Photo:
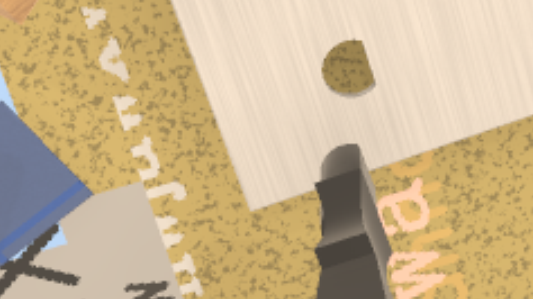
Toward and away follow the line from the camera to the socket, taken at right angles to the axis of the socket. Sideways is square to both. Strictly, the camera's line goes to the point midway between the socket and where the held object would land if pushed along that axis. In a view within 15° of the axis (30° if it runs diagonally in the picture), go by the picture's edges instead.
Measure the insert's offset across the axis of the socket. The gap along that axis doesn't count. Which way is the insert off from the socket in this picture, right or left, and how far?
Left, 6.8 mm

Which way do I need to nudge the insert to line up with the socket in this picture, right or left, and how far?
Right, 6.8 mm

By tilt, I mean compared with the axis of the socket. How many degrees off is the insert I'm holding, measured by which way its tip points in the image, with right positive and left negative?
6°

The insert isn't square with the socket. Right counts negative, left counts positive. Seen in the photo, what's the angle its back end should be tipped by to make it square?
-6°

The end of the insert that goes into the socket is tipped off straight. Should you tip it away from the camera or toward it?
toward

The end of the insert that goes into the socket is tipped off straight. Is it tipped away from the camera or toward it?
away

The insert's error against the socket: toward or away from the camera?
Away
